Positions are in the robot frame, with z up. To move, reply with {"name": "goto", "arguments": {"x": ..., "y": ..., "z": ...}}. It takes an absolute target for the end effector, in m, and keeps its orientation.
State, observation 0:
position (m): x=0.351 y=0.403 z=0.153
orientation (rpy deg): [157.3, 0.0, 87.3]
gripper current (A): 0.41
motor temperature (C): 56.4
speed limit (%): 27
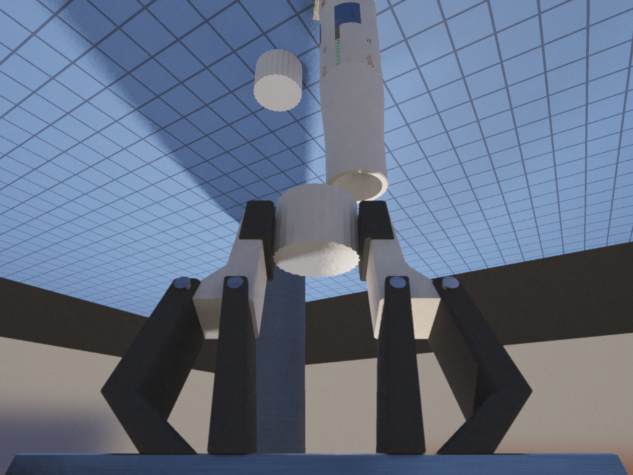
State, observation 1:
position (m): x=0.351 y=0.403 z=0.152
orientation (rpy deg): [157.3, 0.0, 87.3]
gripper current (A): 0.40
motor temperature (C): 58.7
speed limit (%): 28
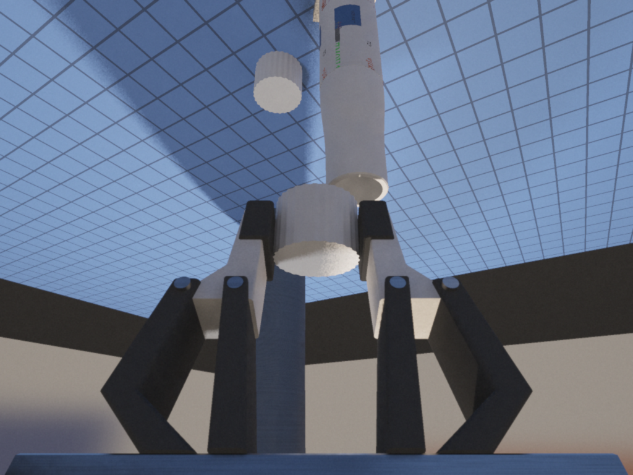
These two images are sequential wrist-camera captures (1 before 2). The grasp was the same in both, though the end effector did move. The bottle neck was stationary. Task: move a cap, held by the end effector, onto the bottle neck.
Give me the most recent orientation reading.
[157.3, 0.0, 87.3]
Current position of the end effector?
x=0.351 y=0.403 z=0.152
